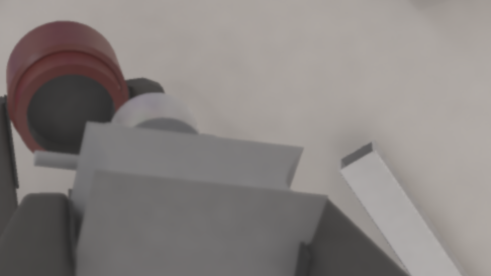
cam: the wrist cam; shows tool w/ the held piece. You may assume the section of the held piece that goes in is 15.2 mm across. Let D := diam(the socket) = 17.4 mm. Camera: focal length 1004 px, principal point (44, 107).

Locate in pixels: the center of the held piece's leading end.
(152, 128)

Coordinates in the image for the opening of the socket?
(71, 116)

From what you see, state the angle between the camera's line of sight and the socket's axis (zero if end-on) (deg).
23

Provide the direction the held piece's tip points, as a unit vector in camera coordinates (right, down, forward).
[-0.05, -0.50, 0.86]

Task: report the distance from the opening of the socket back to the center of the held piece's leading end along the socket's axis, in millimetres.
18

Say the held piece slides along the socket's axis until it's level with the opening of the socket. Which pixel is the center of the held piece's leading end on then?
(137, 90)

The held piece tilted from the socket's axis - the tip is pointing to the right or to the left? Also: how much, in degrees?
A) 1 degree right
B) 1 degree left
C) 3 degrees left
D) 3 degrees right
D

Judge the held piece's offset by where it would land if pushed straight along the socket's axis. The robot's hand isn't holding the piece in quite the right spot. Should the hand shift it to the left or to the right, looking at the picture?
It should shift it to the left.

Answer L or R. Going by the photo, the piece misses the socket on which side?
R

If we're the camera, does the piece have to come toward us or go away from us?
away from us

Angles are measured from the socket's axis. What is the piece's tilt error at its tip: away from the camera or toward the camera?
The tip is off by 8° toward the camera.
